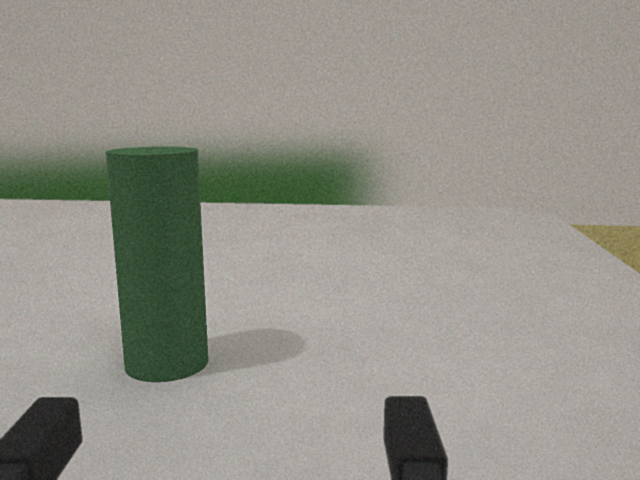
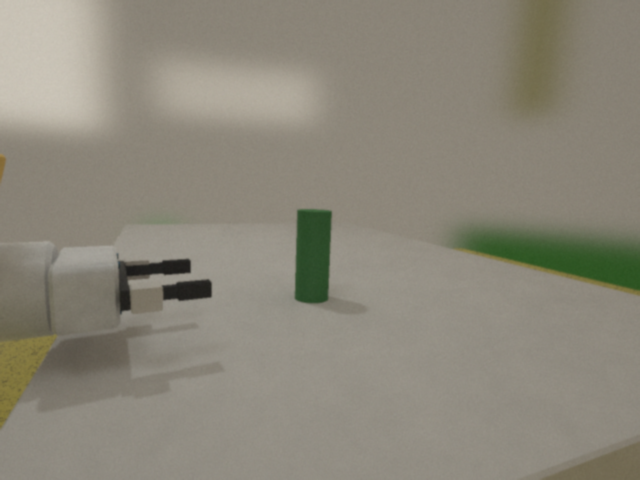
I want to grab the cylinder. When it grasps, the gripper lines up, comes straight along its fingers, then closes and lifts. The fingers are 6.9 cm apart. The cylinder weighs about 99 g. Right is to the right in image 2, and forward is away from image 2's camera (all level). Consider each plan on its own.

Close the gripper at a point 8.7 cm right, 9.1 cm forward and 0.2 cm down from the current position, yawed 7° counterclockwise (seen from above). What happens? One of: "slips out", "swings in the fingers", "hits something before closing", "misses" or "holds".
slips out

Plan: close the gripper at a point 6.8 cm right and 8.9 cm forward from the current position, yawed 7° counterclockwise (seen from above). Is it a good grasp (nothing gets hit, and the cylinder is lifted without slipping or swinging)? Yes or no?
No

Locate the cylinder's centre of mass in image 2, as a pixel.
(313, 255)

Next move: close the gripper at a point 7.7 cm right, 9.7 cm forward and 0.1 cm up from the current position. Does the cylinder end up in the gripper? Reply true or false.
false

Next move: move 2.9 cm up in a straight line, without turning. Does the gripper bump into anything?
No.

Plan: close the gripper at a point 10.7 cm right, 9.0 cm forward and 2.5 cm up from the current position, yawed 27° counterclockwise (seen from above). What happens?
A finger hits the cylinder on the way in.

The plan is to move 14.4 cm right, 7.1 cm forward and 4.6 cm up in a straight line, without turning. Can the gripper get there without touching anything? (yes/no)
no
